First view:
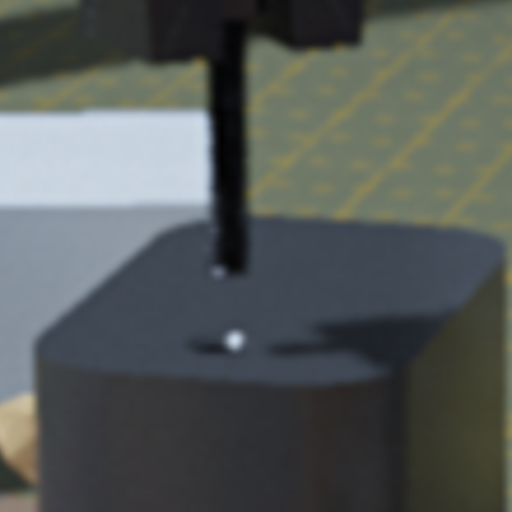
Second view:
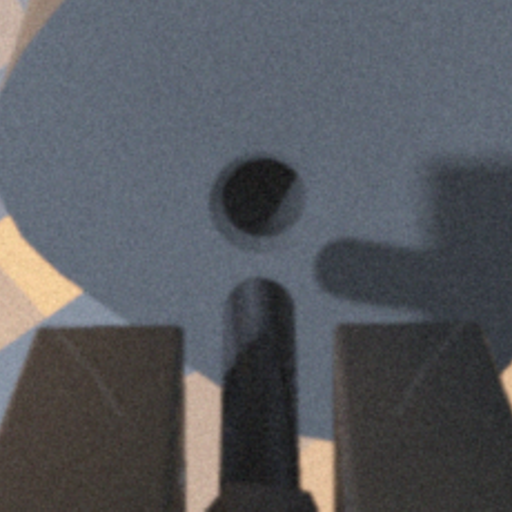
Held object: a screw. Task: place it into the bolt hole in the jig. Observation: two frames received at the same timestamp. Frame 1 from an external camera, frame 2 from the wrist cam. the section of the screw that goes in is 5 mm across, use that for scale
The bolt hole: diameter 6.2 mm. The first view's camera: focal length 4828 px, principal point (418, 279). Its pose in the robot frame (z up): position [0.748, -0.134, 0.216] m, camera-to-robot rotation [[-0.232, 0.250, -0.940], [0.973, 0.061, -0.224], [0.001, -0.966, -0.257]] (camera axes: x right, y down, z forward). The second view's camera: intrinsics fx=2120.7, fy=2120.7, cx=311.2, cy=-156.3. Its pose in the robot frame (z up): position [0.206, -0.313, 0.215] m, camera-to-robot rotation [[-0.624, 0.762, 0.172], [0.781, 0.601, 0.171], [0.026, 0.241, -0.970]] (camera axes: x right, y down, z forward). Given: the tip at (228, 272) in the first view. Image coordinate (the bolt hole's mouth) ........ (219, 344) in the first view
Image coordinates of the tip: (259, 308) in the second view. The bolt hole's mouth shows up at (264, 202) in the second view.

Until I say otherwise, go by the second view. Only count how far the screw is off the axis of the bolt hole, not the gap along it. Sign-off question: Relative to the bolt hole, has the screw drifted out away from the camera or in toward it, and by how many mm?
Out away from the camera, 3.8 mm
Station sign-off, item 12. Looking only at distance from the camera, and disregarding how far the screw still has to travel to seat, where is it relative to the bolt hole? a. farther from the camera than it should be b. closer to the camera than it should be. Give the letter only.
a
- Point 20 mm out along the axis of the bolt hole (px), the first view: (217, 168)
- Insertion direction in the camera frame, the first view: [0.00, 0.97, 0.26]
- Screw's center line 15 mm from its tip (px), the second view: (259, 419)
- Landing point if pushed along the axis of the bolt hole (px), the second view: (258, 251)
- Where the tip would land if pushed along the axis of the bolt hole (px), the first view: (229, 353)
